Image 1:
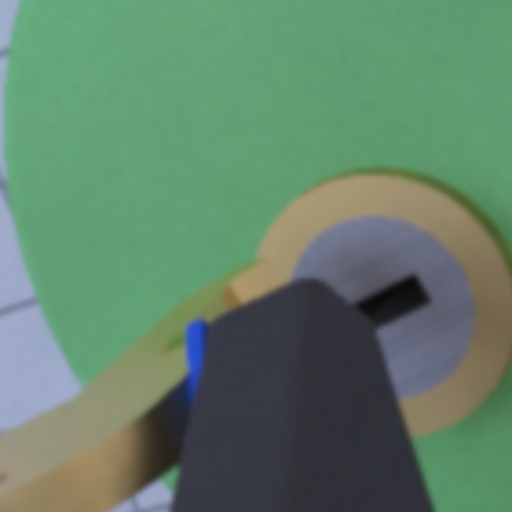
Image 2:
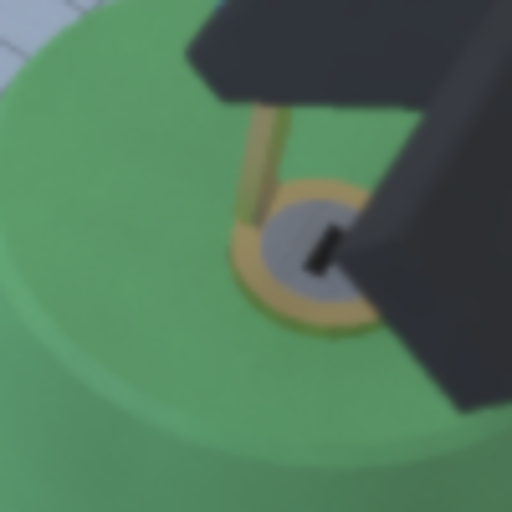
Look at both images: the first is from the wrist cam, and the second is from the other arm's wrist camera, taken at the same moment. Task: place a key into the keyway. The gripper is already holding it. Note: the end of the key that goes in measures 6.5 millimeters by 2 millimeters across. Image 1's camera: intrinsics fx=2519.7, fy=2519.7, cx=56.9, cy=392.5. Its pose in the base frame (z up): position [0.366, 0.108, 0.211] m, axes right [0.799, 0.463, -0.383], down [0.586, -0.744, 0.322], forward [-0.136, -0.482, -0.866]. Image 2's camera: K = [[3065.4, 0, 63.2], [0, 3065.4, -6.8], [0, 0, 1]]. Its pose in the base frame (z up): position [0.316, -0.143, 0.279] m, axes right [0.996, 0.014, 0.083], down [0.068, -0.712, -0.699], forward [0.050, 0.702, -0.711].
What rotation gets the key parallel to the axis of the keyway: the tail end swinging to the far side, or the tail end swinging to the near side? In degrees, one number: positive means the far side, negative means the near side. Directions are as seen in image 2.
-2.2
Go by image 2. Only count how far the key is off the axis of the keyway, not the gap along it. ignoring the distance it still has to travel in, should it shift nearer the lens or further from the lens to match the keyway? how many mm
further from the lens, 3 mm
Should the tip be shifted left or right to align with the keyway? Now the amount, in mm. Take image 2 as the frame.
7 mm right
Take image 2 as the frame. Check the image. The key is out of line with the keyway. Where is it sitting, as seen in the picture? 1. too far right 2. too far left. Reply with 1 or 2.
2
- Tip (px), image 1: (248, 279)
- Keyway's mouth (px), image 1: (380, 308)
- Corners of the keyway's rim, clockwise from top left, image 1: (328, 315), (415, 271), (433, 302), (345, 345)
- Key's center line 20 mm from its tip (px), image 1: (147, 373)
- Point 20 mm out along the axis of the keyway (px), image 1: (286, 409)
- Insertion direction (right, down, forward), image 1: [0.38, -0.32, 0.87]
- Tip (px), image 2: (252, 220)
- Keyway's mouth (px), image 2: (326, 250)
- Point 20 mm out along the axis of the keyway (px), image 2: (358, 107)
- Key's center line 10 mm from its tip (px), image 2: (268, 146)
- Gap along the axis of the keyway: 5 mm
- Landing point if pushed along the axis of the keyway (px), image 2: (245, 257)
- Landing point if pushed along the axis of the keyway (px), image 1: (273, 257)
